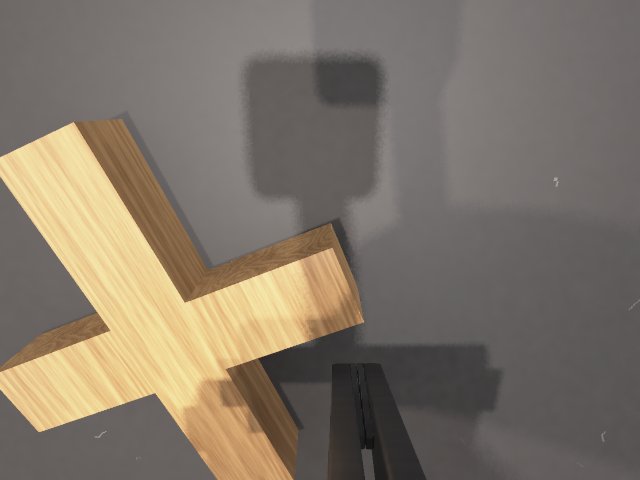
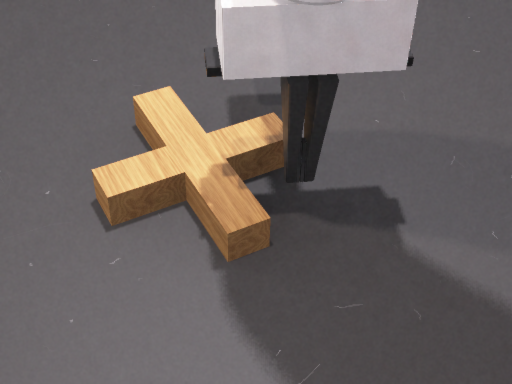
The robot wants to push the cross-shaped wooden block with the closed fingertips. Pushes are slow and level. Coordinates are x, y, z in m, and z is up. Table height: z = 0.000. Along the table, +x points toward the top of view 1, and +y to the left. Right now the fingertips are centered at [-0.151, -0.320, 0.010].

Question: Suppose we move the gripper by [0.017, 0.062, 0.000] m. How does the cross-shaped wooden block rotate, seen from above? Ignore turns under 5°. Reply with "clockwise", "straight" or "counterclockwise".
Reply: straight

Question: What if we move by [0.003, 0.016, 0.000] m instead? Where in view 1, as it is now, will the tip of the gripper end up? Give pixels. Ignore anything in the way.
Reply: [308, 359]
